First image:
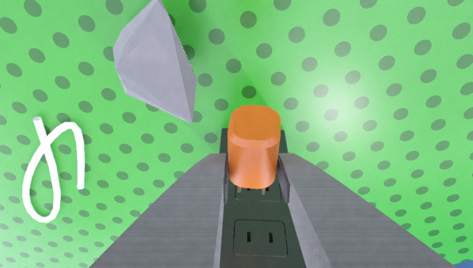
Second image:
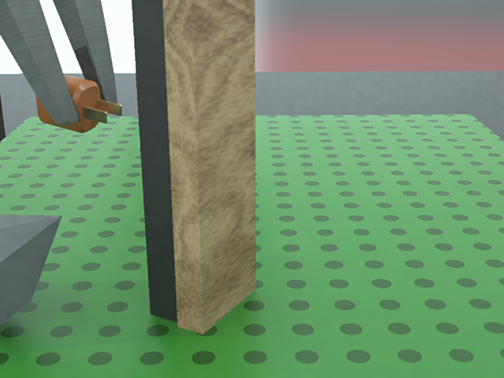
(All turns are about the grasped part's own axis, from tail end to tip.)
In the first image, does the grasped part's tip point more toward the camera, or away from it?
away
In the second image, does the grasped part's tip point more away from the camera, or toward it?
toward
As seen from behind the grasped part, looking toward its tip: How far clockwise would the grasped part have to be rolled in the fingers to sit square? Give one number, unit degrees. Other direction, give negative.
-7
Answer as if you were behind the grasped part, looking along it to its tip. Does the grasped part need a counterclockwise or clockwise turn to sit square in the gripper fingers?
counterclockwise
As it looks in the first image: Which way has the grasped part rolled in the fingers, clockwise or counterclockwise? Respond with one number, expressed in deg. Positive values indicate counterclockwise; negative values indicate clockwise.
-7
